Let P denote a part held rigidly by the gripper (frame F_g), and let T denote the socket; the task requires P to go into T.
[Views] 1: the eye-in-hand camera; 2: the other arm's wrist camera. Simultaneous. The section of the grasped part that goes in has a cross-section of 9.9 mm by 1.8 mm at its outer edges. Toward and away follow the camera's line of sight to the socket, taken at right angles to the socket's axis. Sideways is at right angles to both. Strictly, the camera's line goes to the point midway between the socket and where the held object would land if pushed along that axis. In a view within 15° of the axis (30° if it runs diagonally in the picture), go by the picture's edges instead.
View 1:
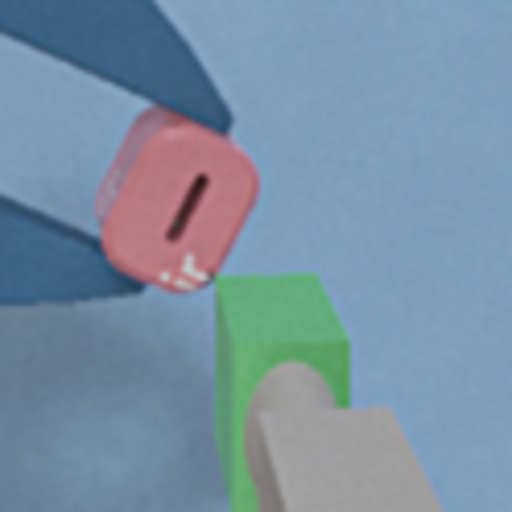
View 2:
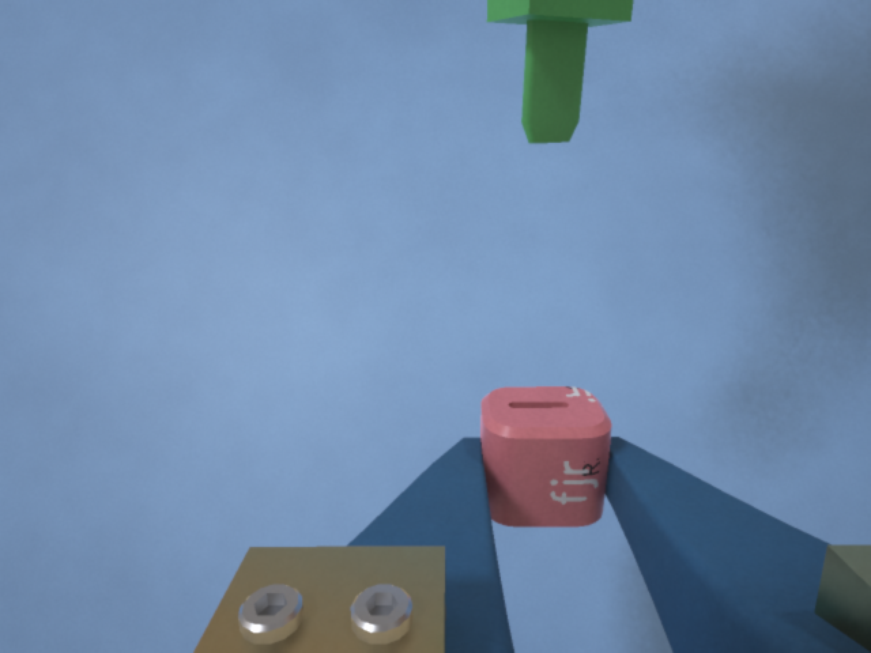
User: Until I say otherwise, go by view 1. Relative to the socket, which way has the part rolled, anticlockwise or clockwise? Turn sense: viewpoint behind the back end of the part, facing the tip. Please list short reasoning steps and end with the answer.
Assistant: Across its tip, its midline runs from (243, 311) to (256, 310)
Matched to the socket, that would run from (244, 308) to (255, 313)
So it's rolled about 28° anticlockwise
=> anticlockwise

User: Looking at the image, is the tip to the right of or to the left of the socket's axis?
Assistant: right

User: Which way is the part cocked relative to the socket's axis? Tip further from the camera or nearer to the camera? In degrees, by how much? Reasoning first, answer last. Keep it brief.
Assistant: Tip at (250, 310)
50 mm back along its center line: (313, 502)
If it were straight, that would be at (354, 508)
The difference has a component of 22.9 px nearer to the camera
At about 12.03 px/mm, that's 22.9 / 12.03 = 1.9 mm
Its back end leans asin(1.9 / 50) = 2° that way, so its tip points further from the camera
=> 2° further

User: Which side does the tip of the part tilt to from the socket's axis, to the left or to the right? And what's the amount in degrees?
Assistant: 3° right
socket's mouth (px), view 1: (187, 208)
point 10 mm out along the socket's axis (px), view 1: (197, 228)
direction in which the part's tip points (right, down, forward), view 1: [-0.01, -0.26, 0.97]
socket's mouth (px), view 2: (538, 404)
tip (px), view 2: (549, 142)
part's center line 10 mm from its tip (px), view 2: (555, 67)
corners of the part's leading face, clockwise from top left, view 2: (527, 143), (565, 141), (570, 142), (532, 143)
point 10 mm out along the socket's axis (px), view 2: (541, 350)
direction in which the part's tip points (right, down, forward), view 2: [0.00, 0.92, 0.39]
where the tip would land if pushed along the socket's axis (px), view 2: (536, 400)
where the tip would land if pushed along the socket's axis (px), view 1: (198, 213)
